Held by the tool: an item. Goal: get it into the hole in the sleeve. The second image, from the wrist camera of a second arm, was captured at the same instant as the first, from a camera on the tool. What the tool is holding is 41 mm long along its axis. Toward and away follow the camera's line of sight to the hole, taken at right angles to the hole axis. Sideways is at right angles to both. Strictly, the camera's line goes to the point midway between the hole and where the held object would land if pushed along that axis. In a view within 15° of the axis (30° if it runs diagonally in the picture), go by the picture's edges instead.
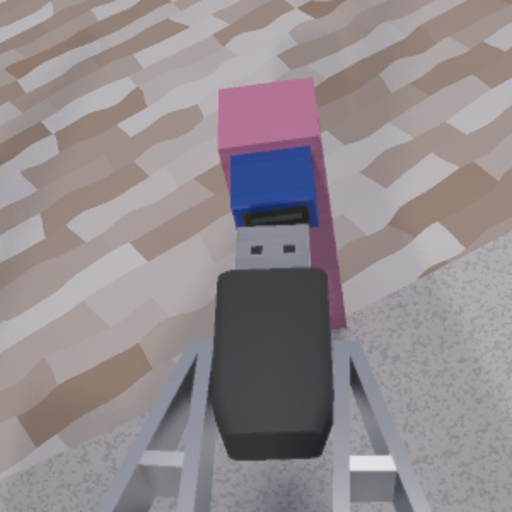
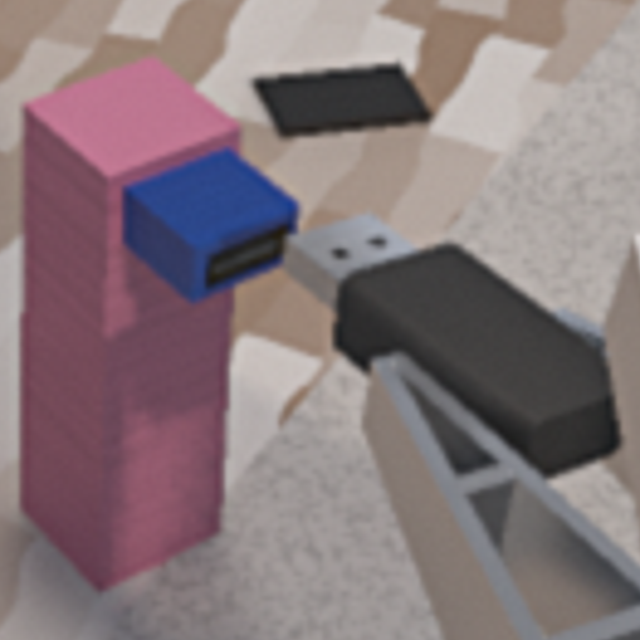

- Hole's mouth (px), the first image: x=276, y=218
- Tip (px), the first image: x=273, y=234
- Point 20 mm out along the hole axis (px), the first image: x=281, y=303
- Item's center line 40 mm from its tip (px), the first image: x=273, y=440
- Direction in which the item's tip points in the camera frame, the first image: [-0.06, -0.66, 0.75]
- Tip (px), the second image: x=326, y=240
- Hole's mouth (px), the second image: x=248, y=255
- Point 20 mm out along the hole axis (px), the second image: x=358, y=347
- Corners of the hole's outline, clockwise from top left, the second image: x=206, y=255, x=290, y=221, x=288, y=254, x=205, y=289
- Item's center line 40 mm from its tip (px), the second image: x=572, y=433
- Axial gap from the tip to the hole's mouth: 13 mm
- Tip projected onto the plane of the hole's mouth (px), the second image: x=255, y=184
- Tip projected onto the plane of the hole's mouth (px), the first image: x=270, y=180
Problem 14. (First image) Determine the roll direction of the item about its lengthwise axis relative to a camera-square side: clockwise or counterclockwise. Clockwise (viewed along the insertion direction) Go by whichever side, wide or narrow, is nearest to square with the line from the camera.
Counterclockwise
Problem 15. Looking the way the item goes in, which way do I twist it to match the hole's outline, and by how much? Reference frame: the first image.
Counterclockwise, 5°
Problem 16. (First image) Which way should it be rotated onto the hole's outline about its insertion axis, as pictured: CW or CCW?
CCW
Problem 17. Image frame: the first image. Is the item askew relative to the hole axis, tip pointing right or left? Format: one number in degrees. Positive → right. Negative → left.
3
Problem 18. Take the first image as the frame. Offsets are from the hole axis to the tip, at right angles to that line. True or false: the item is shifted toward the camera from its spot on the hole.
True
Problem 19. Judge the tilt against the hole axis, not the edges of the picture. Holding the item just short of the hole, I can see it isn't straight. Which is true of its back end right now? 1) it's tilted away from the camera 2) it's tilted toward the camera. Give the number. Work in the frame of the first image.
2
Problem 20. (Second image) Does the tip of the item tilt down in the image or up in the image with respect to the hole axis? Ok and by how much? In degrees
0°
